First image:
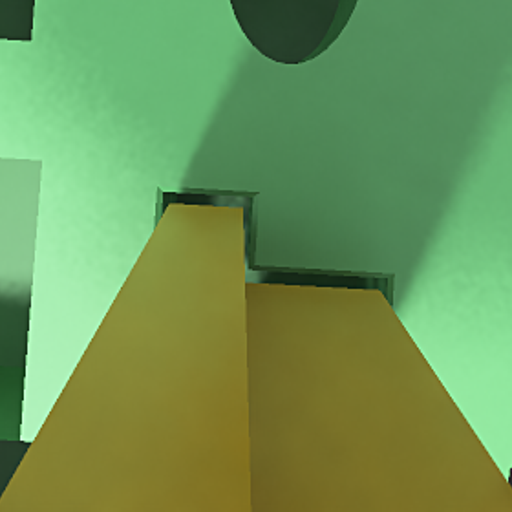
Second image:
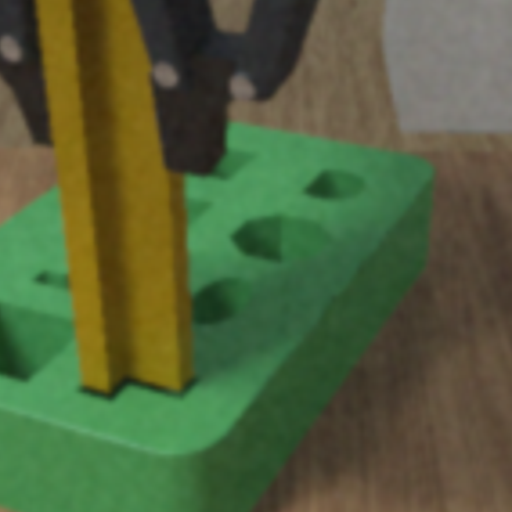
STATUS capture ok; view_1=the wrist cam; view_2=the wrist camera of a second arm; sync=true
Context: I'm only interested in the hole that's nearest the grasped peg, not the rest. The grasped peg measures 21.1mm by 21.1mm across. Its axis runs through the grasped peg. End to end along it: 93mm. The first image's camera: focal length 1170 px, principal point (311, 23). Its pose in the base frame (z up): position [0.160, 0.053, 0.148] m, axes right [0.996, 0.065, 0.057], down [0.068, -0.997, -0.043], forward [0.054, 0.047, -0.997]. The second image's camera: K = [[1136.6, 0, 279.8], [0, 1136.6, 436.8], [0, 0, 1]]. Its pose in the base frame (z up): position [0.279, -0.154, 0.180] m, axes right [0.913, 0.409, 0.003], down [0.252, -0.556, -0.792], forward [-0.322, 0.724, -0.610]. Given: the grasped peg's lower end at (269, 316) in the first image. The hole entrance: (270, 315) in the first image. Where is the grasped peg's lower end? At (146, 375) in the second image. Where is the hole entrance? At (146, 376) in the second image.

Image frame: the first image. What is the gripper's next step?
It's lined up and straight, so guide it straight in.
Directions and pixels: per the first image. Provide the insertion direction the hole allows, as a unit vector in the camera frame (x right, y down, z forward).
[-0.06, 0.04, 1.00]
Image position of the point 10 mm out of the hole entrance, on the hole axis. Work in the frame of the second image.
(143, 339)
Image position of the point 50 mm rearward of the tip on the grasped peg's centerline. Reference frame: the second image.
(131, 171)
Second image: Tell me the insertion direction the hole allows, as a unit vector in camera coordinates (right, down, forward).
[0.00, 0.79, 0.61]
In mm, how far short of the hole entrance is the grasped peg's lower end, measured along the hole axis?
0 mm
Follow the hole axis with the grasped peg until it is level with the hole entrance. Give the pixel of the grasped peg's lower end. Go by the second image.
(146, 376)
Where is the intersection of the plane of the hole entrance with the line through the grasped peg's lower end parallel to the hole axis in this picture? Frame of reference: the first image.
(269, 316)
